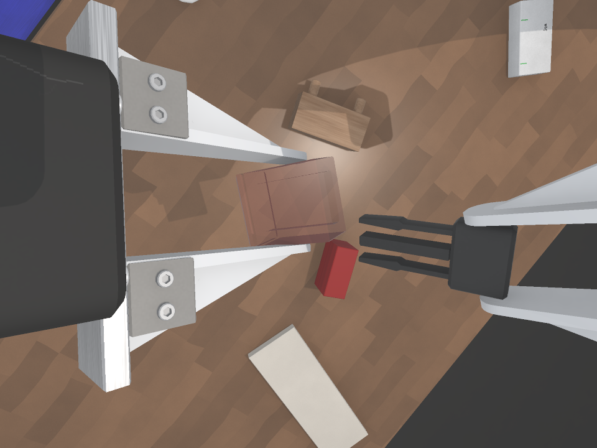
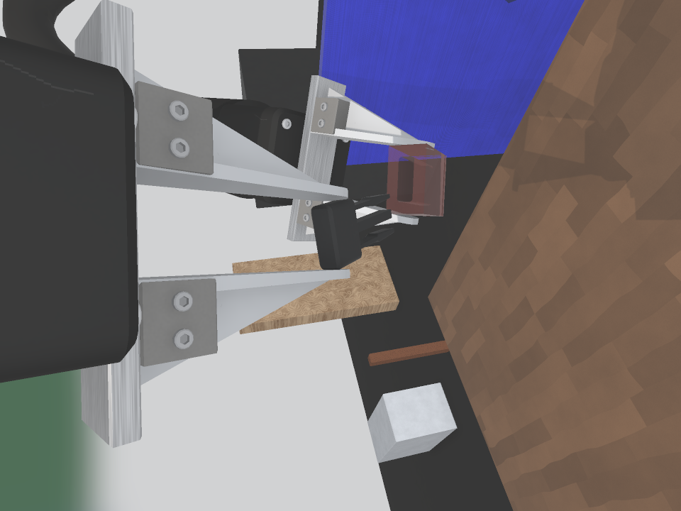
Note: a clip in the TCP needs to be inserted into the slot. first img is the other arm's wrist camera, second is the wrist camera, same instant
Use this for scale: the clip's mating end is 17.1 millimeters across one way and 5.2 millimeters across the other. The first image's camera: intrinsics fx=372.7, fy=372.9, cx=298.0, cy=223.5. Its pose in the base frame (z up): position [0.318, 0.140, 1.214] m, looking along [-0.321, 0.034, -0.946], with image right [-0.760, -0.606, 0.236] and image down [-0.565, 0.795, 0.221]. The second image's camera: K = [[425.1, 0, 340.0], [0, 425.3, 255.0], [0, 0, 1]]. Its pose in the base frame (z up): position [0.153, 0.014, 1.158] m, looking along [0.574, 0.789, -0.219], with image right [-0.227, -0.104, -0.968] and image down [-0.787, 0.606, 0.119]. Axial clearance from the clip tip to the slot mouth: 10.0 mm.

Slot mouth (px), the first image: x=331, y=197
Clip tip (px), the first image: x=361, y=237
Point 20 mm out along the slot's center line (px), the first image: x=387, y=189
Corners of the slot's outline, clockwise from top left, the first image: x=323, y=171, x=331, y=170, x=339, y=221, x=332, y=225
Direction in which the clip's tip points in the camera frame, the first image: [-0.84, -0.13, 0.52]
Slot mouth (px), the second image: x=405, y=179
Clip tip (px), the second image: x=386, y=213
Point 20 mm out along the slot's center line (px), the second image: x=387, y=173
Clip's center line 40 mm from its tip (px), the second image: x=331, y=236
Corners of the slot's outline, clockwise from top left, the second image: x=398, y=156, x=414, y=156, x=412, y=202, x=396, y=201
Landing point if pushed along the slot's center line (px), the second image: x=394, y=214
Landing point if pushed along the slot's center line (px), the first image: x=334, y=240
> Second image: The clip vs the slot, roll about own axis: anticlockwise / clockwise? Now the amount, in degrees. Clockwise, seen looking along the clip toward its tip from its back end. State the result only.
Anticlockwise, 5.2°
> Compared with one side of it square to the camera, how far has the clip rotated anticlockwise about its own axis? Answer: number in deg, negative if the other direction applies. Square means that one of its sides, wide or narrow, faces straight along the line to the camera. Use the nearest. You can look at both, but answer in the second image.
-16.3
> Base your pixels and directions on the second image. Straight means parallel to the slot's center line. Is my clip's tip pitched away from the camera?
No.
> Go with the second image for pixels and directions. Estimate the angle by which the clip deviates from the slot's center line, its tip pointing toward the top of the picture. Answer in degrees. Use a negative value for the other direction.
+13.1
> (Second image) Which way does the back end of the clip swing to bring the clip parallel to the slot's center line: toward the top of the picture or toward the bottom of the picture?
Up
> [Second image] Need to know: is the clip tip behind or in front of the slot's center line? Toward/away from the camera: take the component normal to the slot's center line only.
Behind
